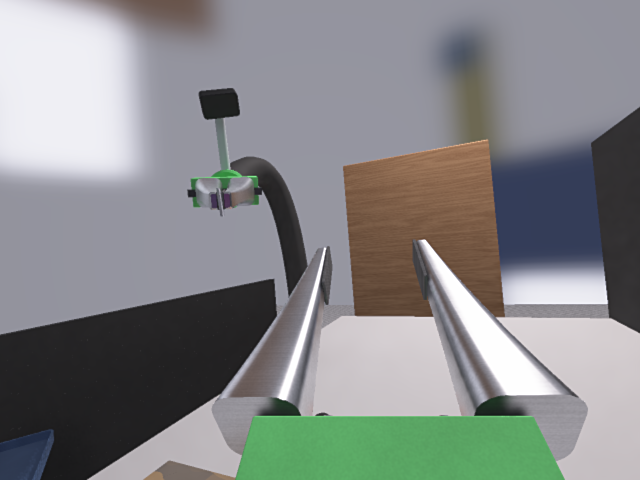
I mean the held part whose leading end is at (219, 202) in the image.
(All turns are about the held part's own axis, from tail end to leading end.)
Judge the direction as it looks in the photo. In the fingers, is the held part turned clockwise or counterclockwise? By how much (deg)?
4.0° counterclockwise

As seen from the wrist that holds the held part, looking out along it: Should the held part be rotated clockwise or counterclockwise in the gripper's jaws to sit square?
counterclockwise
